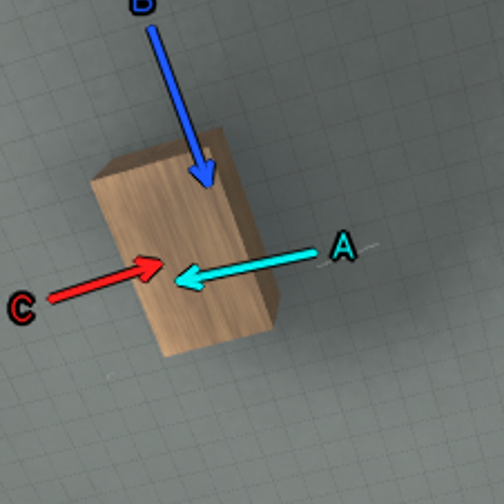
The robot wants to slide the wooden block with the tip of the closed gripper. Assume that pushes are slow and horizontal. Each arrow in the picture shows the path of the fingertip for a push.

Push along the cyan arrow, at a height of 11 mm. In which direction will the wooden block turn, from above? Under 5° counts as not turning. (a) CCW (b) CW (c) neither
b

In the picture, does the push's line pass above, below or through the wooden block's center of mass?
Below it

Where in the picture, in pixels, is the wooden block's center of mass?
[192, 242]

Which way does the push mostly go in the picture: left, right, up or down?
left

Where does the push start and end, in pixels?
From [314, 252] to [180, 281]
